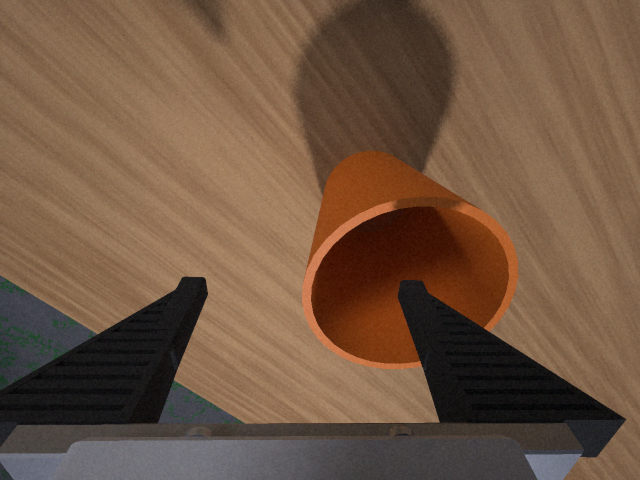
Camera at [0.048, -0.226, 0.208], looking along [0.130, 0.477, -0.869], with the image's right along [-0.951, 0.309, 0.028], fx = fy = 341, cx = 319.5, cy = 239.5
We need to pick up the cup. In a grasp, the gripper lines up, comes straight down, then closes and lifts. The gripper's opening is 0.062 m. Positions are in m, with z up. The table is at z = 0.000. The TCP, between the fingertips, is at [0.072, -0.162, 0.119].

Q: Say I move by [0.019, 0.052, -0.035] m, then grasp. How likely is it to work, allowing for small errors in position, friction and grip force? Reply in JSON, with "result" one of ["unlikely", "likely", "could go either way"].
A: {"result": "unlikely"}

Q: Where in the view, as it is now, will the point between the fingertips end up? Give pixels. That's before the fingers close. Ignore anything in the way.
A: [304, 334]
